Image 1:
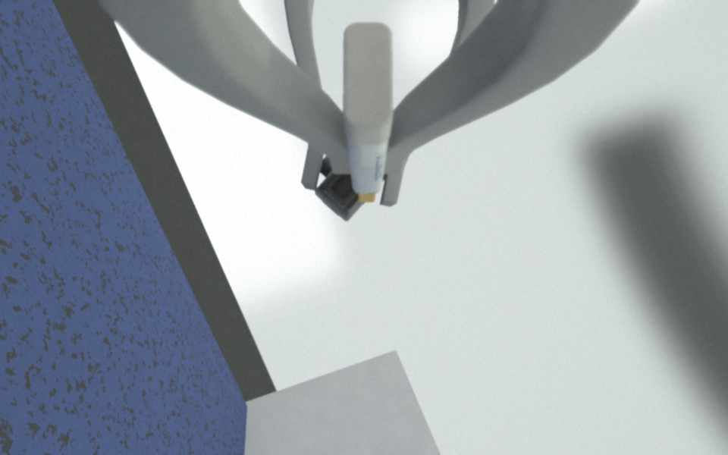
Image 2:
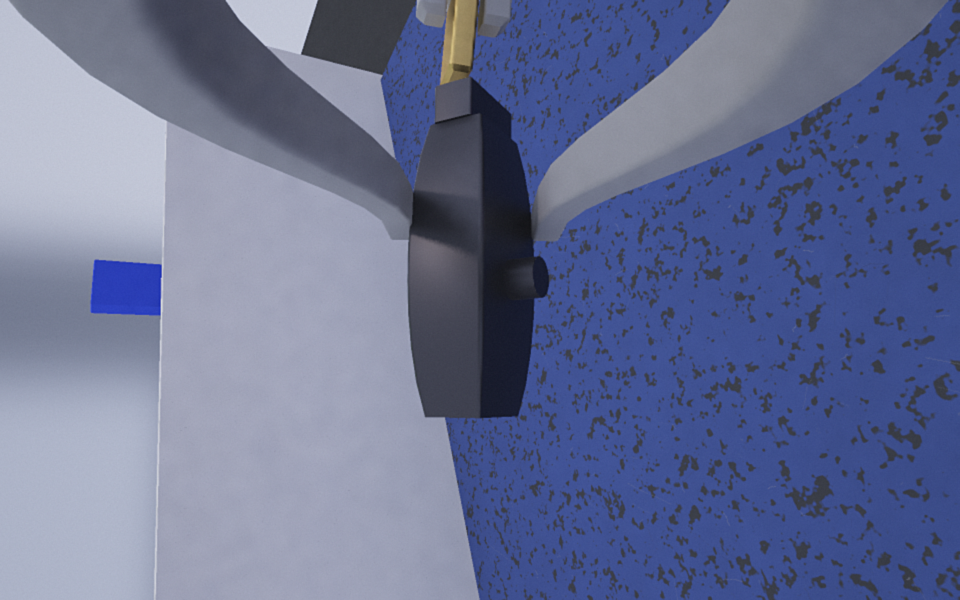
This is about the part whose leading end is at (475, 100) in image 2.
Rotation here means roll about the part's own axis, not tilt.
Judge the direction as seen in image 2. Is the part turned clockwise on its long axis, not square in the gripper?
no
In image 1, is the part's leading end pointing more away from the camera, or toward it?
toward
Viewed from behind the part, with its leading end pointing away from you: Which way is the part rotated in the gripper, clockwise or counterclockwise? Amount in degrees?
29 degrees counterclockwise
